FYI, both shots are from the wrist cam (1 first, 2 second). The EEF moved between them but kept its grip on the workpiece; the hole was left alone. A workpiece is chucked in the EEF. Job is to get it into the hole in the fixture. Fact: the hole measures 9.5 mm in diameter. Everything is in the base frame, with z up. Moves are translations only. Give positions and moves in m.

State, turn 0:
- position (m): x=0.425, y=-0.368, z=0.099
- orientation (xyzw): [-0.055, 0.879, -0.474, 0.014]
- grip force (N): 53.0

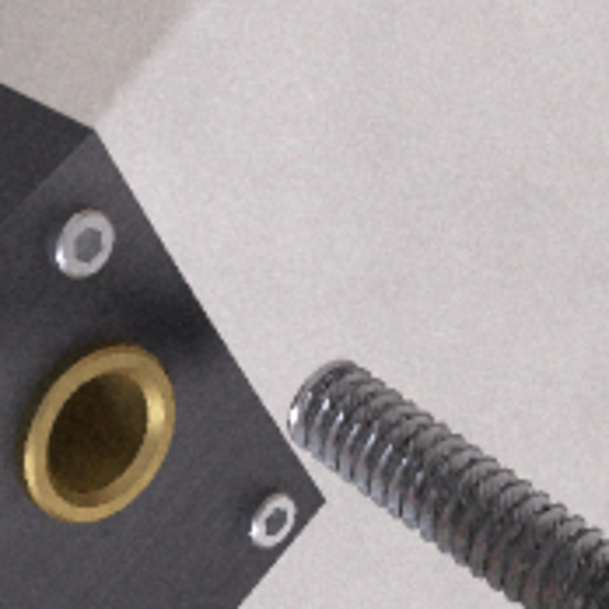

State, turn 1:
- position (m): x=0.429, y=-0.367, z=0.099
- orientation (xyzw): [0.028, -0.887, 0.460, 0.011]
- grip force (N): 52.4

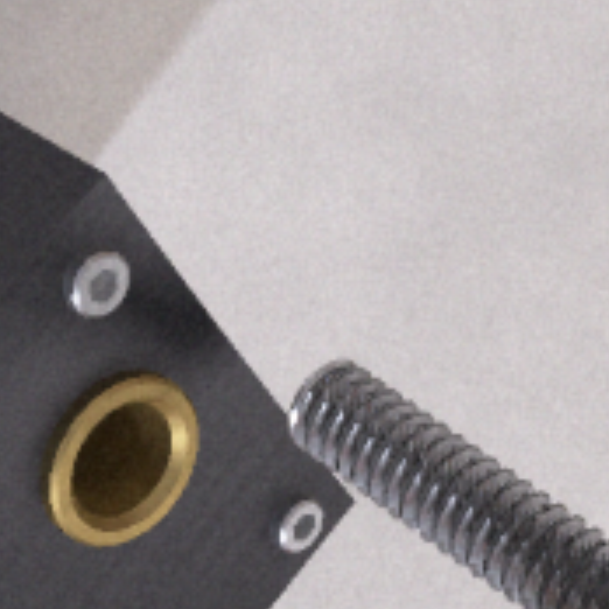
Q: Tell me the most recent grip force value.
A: 52.4 N
